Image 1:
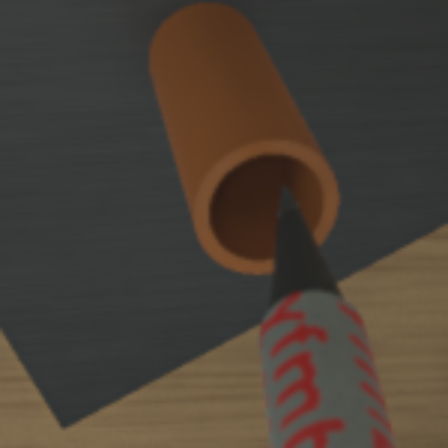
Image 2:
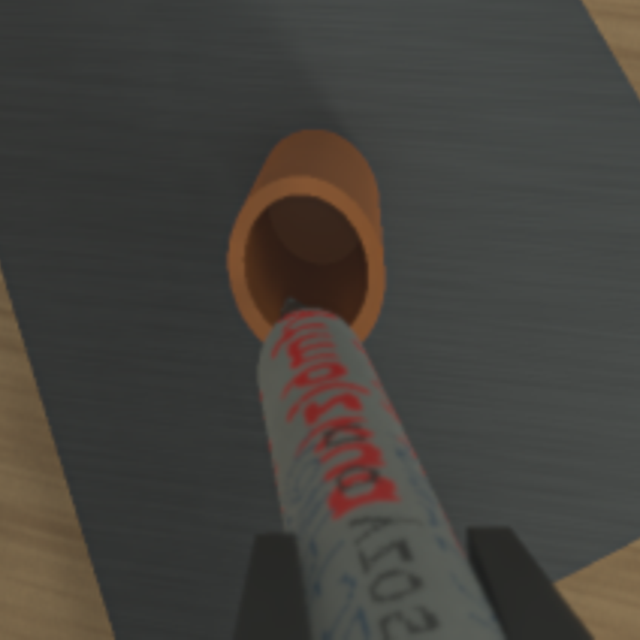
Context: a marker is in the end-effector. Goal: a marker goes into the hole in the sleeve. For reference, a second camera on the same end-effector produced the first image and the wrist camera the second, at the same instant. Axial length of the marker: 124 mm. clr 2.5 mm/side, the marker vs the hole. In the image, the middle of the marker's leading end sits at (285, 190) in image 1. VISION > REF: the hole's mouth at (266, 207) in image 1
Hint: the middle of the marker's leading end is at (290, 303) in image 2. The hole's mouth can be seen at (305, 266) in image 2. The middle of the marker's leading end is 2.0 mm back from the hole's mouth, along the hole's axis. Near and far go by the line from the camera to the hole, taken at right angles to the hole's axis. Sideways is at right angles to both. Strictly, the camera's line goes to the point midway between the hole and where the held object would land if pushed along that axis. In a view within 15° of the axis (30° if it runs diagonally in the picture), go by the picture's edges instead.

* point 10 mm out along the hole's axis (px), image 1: (284, 250)
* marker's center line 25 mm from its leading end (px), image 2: (309, 363)
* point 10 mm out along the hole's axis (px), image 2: (301, 286)
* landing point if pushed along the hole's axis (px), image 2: (291, 299)
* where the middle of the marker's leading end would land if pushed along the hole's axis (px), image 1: (282, 182)
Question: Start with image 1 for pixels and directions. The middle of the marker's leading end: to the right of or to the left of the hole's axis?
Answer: right
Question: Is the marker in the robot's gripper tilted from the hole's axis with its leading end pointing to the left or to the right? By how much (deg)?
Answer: 9 degrees right
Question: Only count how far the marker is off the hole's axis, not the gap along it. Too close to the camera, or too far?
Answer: Too close.
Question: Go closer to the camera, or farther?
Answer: Farther.
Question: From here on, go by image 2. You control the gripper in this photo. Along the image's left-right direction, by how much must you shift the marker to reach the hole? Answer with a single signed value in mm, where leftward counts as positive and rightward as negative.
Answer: -2.3 mm
